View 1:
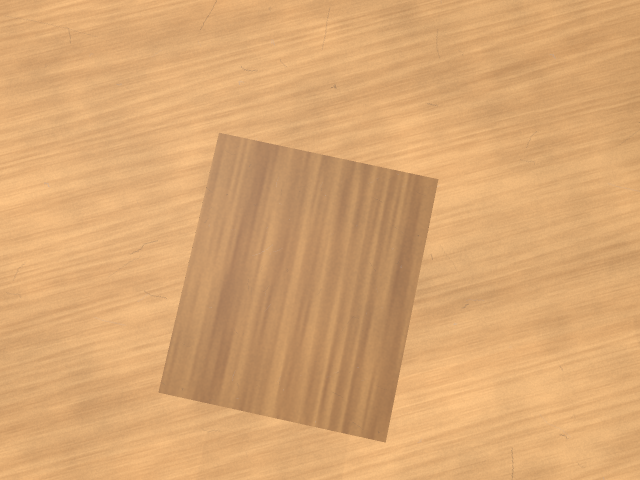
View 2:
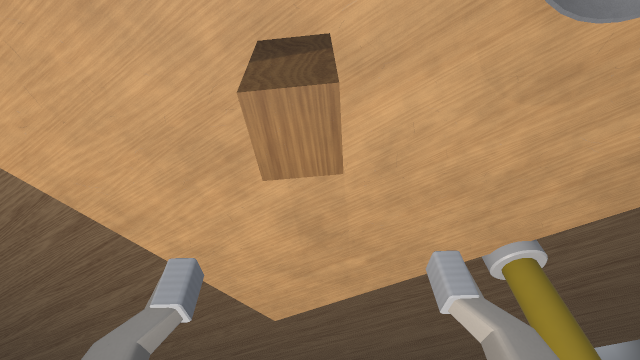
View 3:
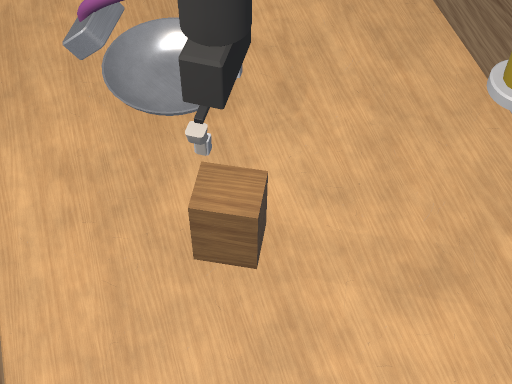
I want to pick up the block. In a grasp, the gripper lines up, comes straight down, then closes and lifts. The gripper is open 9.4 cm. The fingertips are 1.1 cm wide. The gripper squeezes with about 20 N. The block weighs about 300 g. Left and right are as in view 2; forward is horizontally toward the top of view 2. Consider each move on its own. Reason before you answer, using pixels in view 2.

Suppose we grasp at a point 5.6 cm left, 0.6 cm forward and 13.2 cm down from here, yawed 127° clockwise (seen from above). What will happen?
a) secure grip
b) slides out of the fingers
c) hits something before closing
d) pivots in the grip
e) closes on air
Open fingertips: (208, 144) and (267, 46)
Their height above the table: 7.9 cm
Way in: clear.
The fingers overlap it by 2.4 cm from their tips.
They meet a corner or a slope.
That's too steep for friction to hold.
Answer: b

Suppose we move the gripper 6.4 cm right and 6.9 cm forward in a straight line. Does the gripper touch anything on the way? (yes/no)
Path of the gripper's tip: (315, 263) to (557, 111)
Height above the table: 21.1 cm to 21.1 cm
Nothing is in the way.
Answer: no
